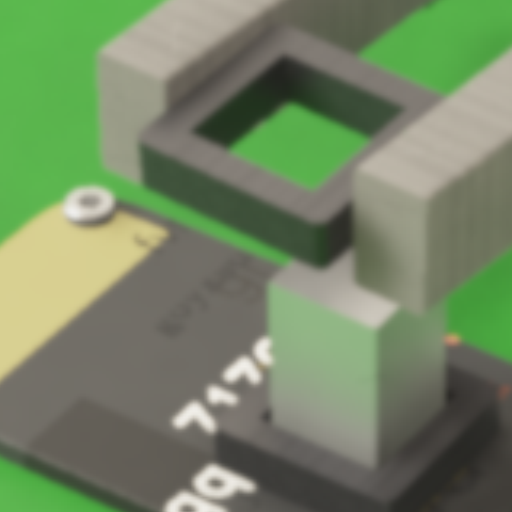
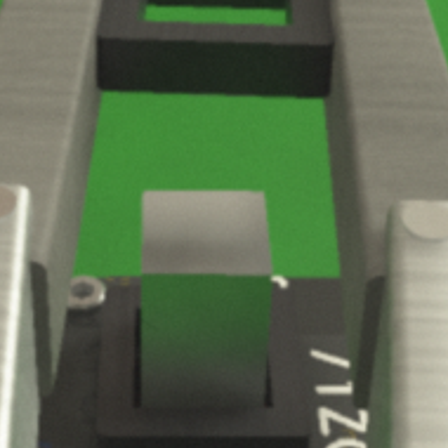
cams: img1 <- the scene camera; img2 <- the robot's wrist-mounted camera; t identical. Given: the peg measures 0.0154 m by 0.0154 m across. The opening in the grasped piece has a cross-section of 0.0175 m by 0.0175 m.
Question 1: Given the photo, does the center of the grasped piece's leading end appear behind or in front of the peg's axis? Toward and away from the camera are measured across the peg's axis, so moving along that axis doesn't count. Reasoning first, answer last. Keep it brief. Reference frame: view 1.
View 1: lower end at (301, 169), peg at (357, 272)
View 2: lower end at (214, 41), peg at (205, 230)
Let g be the gap along the axis, d the offset away from view 1's camera, and s the offset to the right in view 1
s ≈ -6.5 mm
In view 1 it looks 11.6 mm out along the axis: 0.79 g + 0.62 d + 0.01 s = 11.6
In view 2 it looks 22.6 mm out along the axis: 0.76 g - 0.51 d - 0.39 s = 22.6
Solving: g = 21.0 mm, d = -8.0 mm
Answer: in front

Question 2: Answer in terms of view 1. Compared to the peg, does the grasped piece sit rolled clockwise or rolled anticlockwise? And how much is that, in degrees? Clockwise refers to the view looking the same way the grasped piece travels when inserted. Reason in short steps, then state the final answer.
Across its lower end, its midline runs from (209, 127) to (394, 212)
Matched to the peg, that would run from (206, 130) to (397, 209)
So it's rolled about 3° clockwise
Answer: clockwise, 3°

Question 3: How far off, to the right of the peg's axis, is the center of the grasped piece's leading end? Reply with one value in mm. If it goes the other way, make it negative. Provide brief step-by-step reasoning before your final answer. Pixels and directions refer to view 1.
Lower end at (301, 169), peg at (357, 272)
Gap along the axis ≈ 21.0 mm
Pushed straight on, it lands at (303, 313)
Its miss has a component of 54.9 px to the left
Scale that way ≈ 8.46 px/mm
Offset = 54.9 / 8.46 = 6.5 mm
Answer: -6.5

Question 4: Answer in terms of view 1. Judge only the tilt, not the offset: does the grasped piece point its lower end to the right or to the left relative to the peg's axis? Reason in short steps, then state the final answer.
Lower end at (301, 169)
10 mm back along its center line: (296, 99)
If it were straight, that would be at (299, 96)
The difference has a component of 2.9 px to the left
At about 8.99 px/mm, that's 2.9 / 8.99 = 0.3 mm
Its upper end leans asin(0.3 / 10) = 2° that way, so its lower end points to the right
Answer: right

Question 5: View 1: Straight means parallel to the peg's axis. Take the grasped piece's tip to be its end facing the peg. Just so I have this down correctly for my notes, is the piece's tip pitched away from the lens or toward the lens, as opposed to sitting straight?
Away

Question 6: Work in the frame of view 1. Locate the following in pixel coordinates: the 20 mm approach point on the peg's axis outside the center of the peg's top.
(357, 135)

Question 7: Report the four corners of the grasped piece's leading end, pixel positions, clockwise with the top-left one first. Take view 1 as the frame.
(137, 187), (279, 69), (462, 151), (323, 275)

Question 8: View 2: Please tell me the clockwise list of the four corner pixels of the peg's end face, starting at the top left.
(143, 190), (263, 191), (272, 274), (141, 273)

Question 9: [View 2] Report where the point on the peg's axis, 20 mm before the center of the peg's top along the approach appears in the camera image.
(209, 94)

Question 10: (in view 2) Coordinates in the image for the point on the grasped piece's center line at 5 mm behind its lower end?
(215, 4)

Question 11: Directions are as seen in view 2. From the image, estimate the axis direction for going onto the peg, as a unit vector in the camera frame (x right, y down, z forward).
[-0.01, 0.87, 0.50]

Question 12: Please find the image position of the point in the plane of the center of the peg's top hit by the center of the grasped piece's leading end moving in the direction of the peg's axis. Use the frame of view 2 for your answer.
(210, 179)

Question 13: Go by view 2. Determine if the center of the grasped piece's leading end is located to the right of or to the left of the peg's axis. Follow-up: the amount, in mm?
right, 0.4 mm
